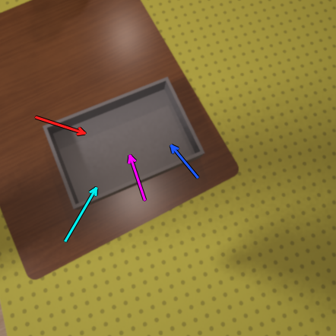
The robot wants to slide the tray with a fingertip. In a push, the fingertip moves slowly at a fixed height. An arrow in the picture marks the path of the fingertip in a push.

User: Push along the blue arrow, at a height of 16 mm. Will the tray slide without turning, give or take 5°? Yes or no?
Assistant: No

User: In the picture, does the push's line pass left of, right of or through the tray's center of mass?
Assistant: Right of it

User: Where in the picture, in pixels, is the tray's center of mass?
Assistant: [123, 143]

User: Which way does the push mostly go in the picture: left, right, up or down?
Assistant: up

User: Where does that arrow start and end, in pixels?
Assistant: From [197, 177] to [171, 145]
